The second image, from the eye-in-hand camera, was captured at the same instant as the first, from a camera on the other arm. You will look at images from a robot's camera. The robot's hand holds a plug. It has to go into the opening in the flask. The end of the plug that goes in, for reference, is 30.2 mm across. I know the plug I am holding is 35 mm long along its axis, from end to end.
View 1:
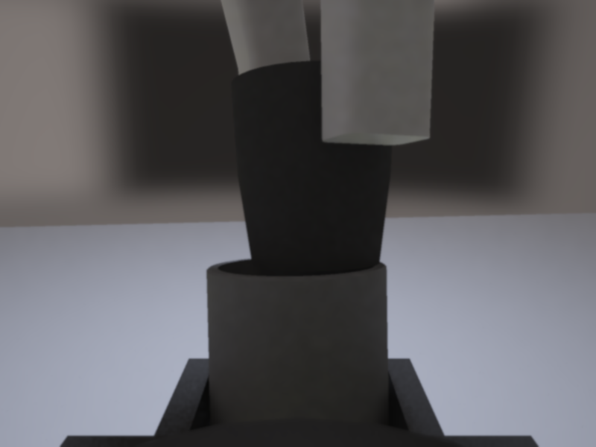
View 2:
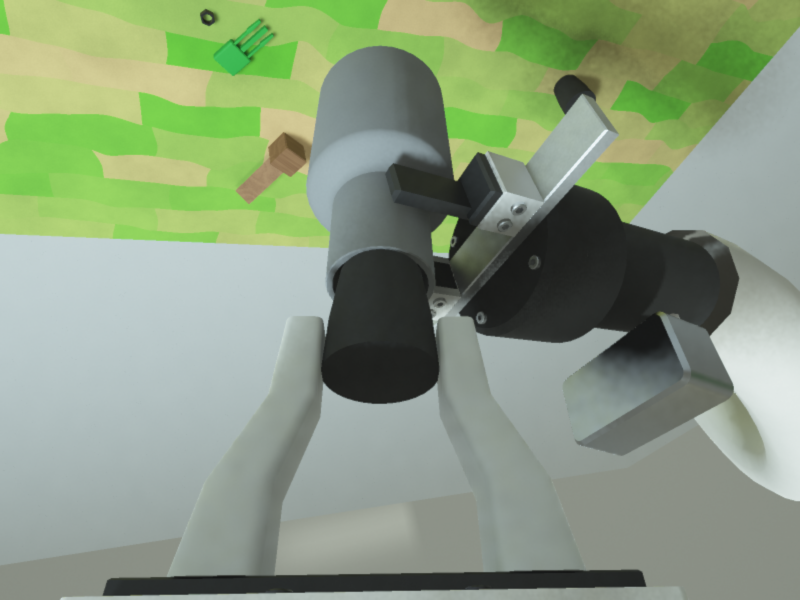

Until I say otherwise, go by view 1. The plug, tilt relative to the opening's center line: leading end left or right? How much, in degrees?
0°

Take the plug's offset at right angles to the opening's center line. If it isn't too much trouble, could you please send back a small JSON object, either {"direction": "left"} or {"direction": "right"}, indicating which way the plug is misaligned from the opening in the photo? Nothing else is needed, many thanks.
{"direction": "right"}

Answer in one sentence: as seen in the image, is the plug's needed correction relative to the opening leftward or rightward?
Its needed correction is leftward.

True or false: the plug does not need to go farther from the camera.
True

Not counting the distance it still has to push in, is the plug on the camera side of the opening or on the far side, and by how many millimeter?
On the far side, 2 mm.

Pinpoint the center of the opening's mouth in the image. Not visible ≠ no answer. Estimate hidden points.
[296, 264]

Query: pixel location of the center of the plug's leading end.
[315, 262]

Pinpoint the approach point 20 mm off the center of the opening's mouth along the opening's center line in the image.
[294, 163]

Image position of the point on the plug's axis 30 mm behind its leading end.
[312, 112]

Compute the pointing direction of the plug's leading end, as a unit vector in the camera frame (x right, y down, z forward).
[0.02, 1.00, 0.03]

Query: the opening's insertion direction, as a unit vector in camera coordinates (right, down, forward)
[0.02, 1.00, 0.03]

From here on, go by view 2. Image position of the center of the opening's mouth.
[380, 286]

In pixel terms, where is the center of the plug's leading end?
[380, 278]

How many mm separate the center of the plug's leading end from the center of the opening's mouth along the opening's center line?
0 mm

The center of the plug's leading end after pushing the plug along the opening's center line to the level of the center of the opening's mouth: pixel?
[380, 277]

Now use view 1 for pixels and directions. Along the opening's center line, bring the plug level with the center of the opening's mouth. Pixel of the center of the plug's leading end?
[315, 263]

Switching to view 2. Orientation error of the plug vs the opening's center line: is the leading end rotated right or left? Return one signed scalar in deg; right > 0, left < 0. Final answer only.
0
